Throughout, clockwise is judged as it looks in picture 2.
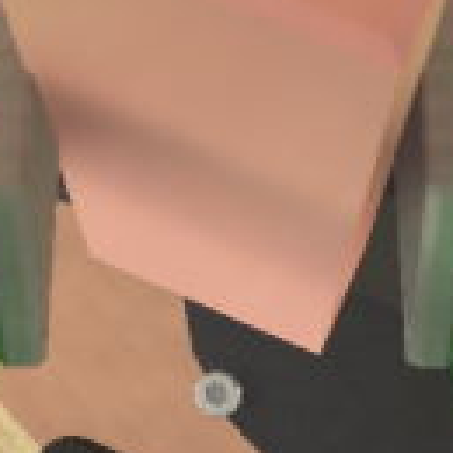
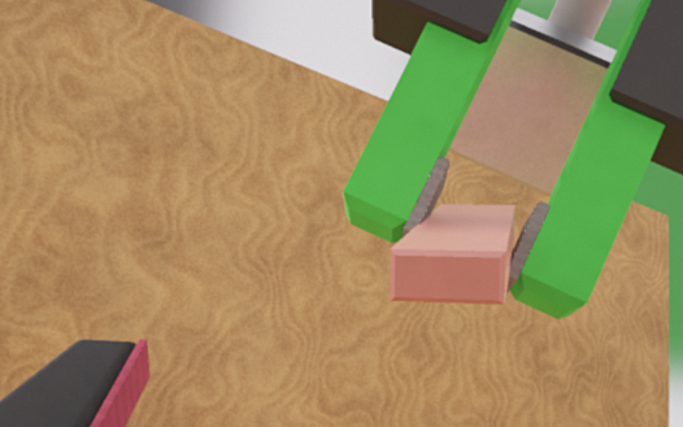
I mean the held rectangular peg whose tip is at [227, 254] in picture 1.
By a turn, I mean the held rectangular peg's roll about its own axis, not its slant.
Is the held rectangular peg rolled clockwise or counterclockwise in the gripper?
Counterclockwise

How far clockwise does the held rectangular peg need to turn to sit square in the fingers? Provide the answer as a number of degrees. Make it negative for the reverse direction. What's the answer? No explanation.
+23.5
